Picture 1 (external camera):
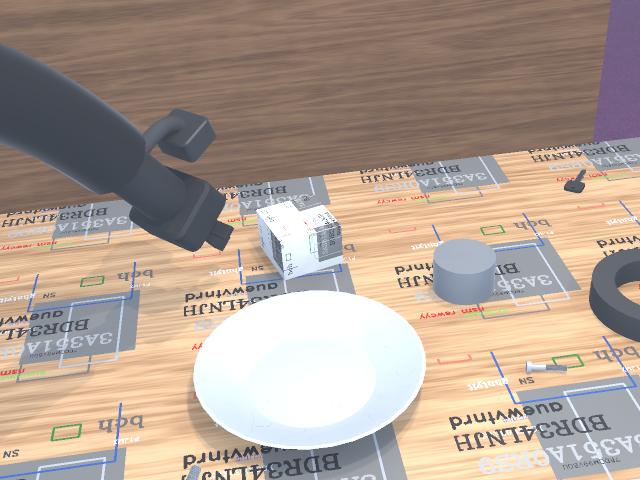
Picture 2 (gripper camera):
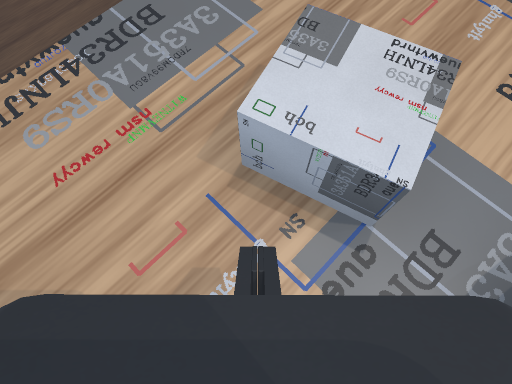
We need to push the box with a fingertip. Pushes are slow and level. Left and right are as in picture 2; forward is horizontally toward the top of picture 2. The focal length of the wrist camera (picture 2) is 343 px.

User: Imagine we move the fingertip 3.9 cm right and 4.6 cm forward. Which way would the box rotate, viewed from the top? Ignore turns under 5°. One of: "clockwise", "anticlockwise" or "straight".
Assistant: anticlockwise

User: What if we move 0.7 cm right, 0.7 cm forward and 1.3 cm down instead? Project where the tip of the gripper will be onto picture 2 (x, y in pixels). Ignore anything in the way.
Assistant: [277, 254]

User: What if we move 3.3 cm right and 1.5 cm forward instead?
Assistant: [353, 223]
